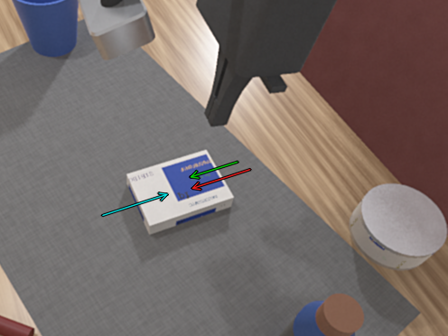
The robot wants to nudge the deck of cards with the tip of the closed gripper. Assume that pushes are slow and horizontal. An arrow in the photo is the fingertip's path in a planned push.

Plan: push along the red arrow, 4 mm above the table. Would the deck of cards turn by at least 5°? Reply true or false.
false

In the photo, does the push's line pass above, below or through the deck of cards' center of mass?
Through it

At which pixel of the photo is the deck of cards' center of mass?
[178, 190]

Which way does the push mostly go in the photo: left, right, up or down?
left

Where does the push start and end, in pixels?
From [250, 169] to [192, 188]
